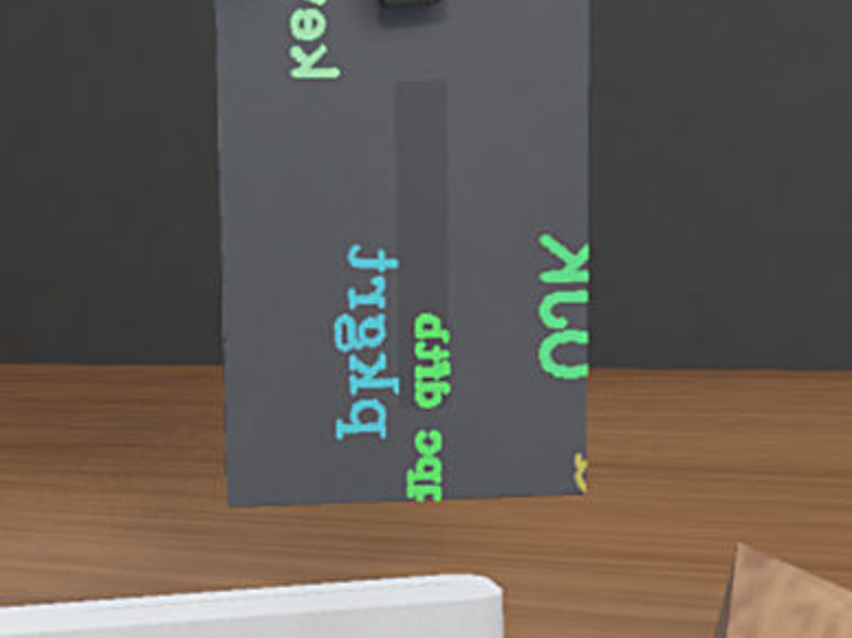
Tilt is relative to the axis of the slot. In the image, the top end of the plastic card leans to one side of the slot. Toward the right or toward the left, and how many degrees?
Toward the right, 2°
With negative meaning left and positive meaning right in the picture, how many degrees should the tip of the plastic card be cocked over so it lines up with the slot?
2°
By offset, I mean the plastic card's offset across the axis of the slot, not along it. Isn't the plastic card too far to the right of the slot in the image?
Yes
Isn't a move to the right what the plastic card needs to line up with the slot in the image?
No
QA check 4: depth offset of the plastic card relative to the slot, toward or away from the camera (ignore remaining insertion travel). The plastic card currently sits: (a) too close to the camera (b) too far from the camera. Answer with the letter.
b
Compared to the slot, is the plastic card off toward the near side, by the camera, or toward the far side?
Toward the far side, 3.8 mm.
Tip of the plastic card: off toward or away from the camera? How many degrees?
Toward, 2°
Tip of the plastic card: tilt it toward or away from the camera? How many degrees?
Away, 2°
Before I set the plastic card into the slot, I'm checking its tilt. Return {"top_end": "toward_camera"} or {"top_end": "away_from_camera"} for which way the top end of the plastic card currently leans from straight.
{"top_end": "away_from_camera"}
